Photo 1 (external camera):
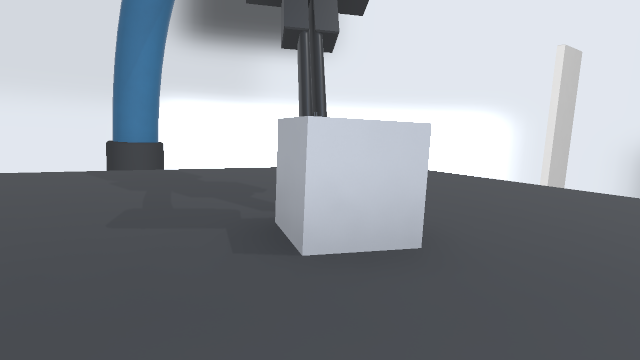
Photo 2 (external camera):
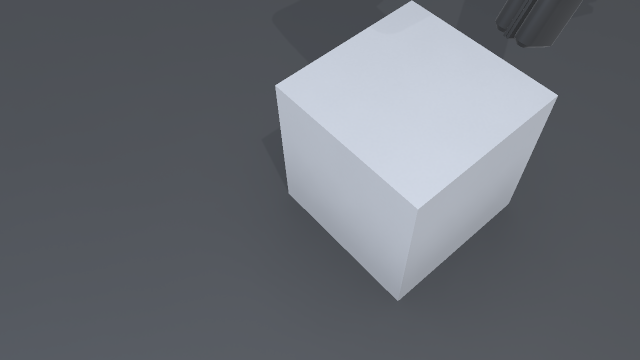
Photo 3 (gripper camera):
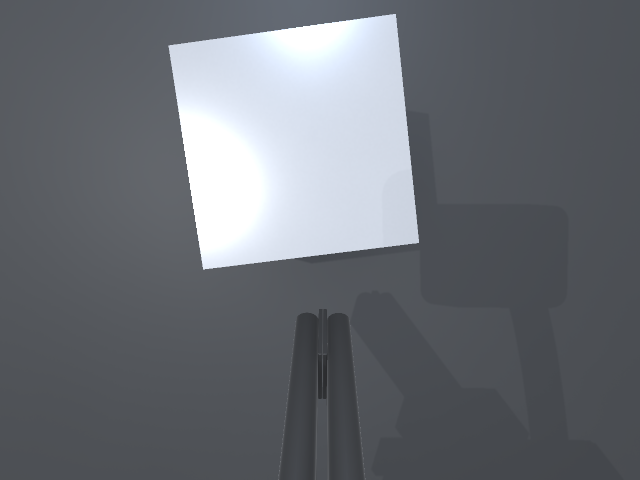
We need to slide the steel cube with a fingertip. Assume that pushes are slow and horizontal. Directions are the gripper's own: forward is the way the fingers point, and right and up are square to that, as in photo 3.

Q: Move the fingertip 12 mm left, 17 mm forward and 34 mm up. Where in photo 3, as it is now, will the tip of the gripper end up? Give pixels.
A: (284, 206)

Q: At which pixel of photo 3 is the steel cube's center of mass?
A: (303, 165)

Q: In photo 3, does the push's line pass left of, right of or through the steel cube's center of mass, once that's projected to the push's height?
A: Left of it

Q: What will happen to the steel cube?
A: It slides, and turns clockwise by about 10° (seen from above).
